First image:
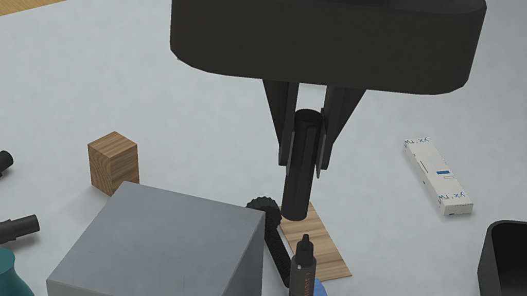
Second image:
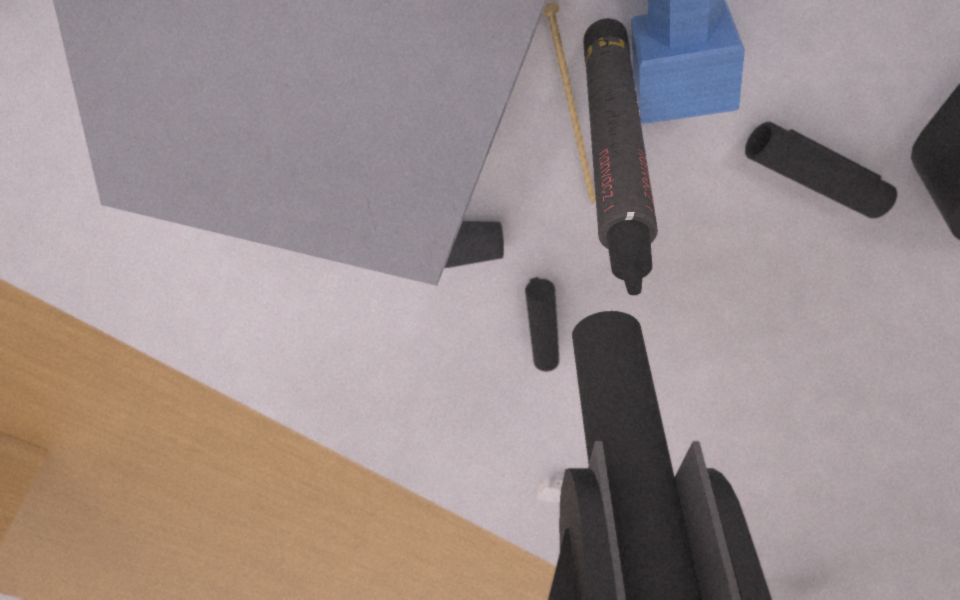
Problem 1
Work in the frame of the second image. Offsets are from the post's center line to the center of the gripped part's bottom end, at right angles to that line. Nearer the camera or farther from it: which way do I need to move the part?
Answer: Farther from it.
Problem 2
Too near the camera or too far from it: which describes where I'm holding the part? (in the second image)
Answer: Too near the camera.
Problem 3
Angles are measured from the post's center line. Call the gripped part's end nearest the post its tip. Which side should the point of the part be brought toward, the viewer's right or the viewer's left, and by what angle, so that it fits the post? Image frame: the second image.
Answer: The viewer's right, 4°
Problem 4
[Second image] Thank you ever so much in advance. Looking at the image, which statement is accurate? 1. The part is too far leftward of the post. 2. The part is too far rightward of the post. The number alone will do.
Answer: 1
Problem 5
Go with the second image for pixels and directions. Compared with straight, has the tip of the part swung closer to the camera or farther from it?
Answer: farther
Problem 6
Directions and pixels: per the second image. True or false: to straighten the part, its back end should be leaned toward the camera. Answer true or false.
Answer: false
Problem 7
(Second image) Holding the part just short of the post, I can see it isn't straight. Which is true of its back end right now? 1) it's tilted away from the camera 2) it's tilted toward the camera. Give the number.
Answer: 2
